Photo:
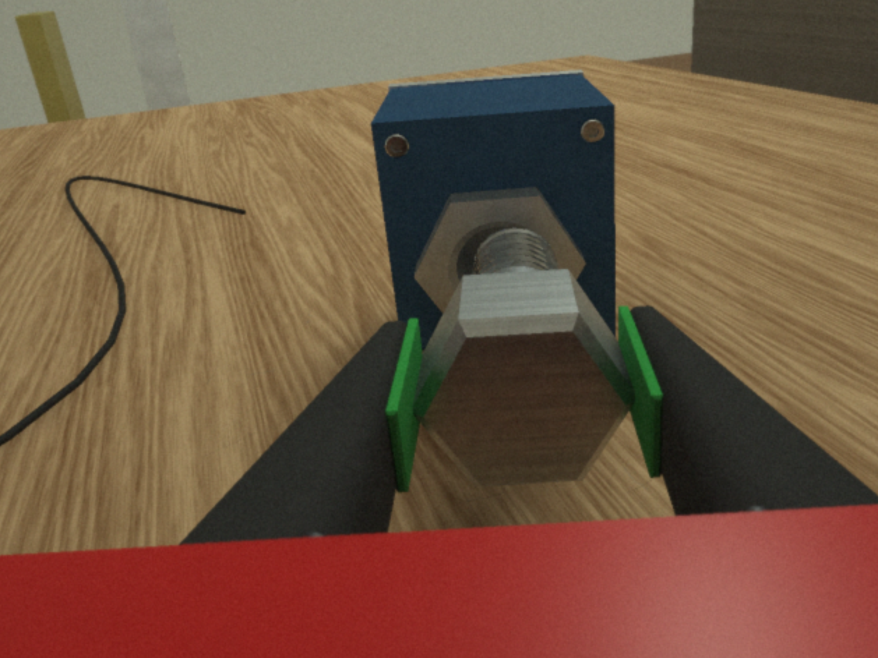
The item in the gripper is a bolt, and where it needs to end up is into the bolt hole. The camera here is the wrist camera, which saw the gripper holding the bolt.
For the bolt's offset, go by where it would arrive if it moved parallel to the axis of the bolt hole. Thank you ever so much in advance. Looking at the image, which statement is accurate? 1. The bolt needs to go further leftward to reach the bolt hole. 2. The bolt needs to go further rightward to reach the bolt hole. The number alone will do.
1
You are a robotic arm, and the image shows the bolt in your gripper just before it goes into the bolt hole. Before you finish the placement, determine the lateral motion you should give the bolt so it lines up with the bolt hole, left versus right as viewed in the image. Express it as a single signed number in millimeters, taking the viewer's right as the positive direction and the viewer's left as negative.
-4 mm
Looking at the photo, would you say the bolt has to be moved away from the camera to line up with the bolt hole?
Yes
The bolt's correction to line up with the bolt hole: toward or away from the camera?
Away
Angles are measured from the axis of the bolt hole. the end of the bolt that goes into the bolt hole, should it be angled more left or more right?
left
